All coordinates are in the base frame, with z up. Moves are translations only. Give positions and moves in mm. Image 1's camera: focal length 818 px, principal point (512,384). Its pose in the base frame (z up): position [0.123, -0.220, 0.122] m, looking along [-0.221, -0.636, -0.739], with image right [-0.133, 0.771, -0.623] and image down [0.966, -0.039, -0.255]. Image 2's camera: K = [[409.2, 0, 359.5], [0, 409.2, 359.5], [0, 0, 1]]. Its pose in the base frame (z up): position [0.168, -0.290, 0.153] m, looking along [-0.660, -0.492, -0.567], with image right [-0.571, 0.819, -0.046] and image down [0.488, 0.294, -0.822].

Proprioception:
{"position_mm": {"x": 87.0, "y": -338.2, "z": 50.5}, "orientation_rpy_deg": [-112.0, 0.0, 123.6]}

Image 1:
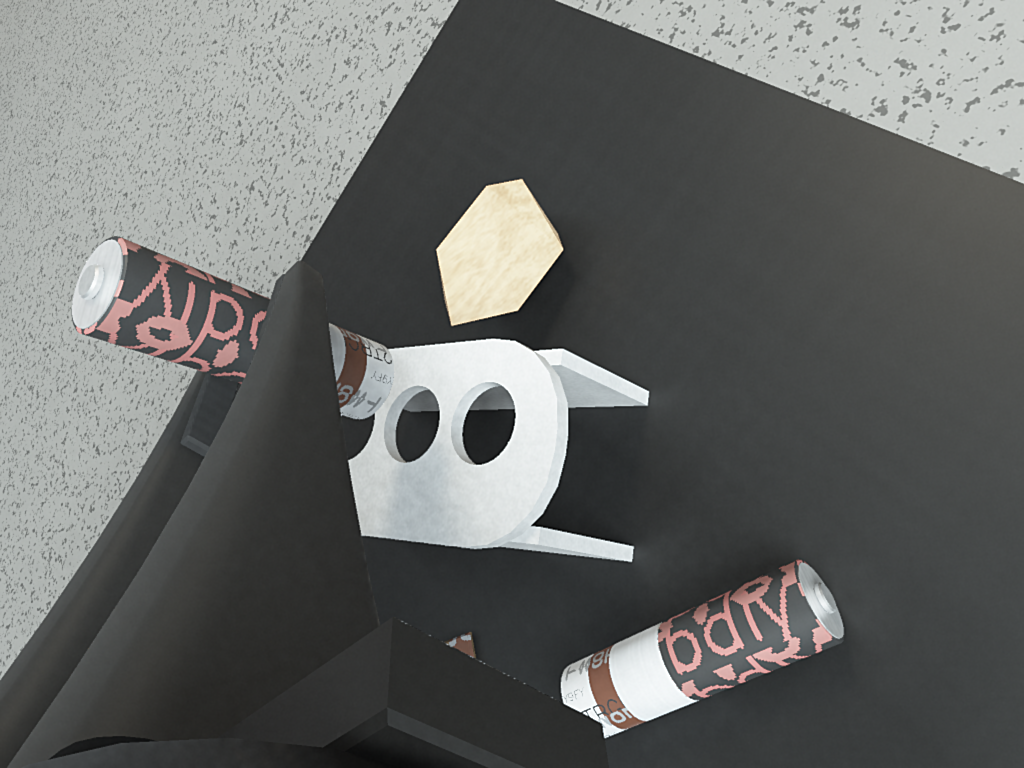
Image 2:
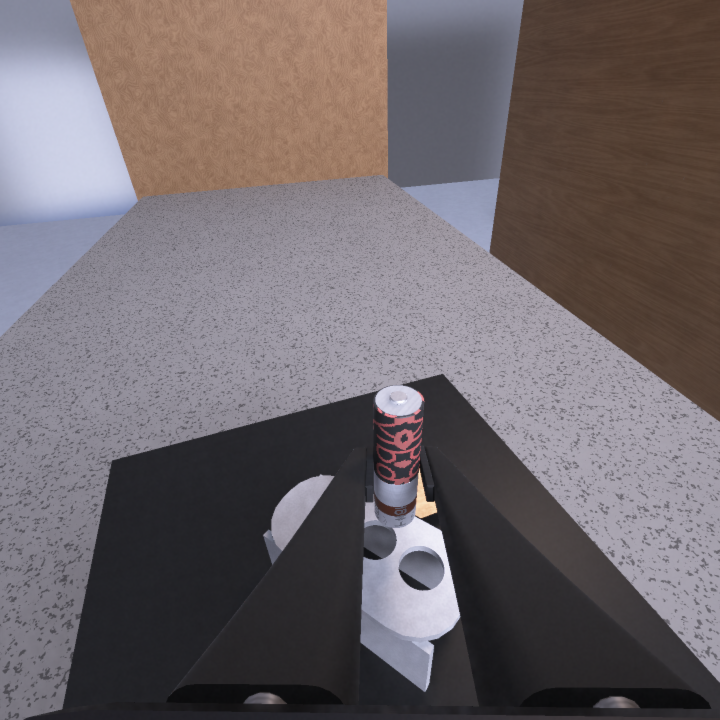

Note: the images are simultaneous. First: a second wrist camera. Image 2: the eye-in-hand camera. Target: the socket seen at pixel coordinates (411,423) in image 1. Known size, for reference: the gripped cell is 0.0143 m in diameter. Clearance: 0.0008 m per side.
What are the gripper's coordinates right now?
{"x": 87.0, "y": -338.2, "z": 50.5}
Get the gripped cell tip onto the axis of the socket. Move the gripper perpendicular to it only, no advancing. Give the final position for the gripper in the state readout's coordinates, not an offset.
{"x": 90.8, "y": -344.4, "z": 50.5}
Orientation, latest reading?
[-112.0, 0.0, 123.6]
